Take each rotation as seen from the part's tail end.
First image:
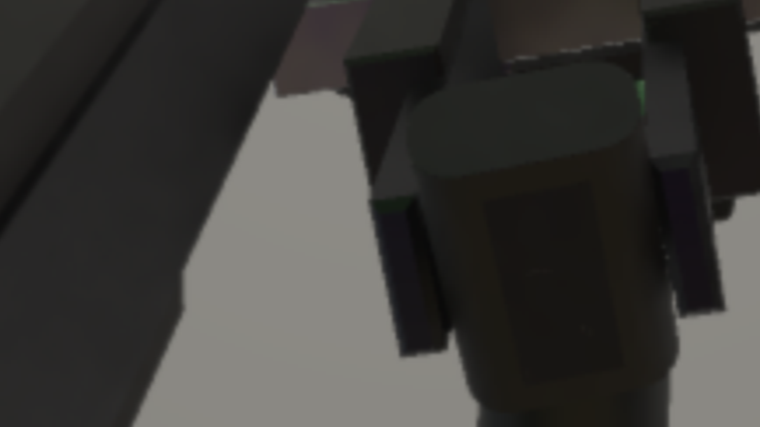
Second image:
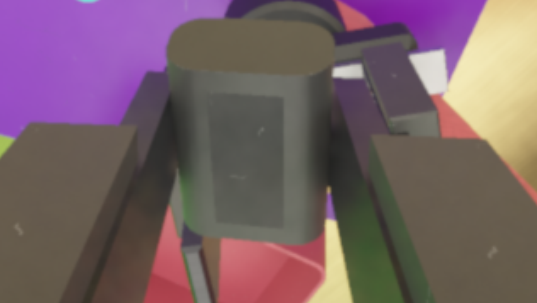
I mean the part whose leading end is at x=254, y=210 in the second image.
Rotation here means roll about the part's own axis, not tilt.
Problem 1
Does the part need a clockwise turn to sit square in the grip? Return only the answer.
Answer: No

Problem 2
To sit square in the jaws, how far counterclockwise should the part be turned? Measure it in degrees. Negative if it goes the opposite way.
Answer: 6

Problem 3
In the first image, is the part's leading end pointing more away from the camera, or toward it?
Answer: Toward
